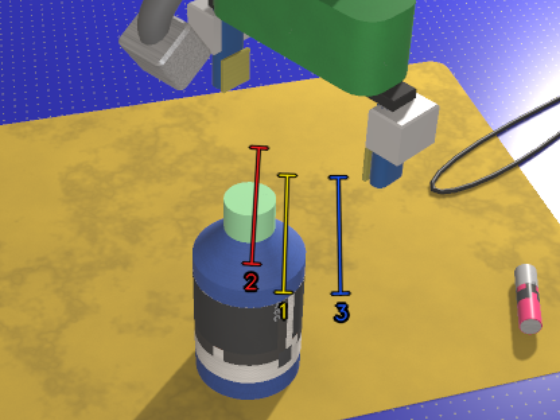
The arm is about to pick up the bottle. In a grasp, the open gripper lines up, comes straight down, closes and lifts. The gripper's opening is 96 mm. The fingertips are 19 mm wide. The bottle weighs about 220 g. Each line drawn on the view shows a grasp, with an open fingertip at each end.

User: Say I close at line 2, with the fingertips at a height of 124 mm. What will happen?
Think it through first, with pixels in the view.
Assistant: Open fingertips: (251, 263) and (258, 147)
Way in: clear.
The fingers overlap it by 3 mm from their tips.
Width at the pads: 27 mm
Once gripped, the pads press on it head-on.
Weight: about 220 g
Center of mass: (248, 298), 3 mm horizontally from the middle of where it's gripped
The pads can hold that.
Answer: It's held firmly, and lifts cleanly.
